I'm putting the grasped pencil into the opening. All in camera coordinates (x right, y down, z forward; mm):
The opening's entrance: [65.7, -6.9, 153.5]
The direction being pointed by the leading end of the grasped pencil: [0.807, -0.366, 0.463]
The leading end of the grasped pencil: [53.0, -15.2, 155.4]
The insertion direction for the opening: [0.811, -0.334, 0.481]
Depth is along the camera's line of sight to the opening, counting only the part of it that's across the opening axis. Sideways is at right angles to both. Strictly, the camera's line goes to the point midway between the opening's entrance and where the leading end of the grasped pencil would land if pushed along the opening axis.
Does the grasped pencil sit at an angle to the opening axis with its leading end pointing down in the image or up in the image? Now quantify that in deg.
Up, 1.6 degrees

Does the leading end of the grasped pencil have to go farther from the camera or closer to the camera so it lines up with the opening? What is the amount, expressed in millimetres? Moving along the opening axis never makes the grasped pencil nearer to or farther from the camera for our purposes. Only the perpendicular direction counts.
Closer, 4.3 mm

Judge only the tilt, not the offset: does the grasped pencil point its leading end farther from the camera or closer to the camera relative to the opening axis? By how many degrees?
Closer, 1.3 degrees

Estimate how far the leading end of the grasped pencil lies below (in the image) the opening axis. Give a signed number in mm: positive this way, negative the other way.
-13.1
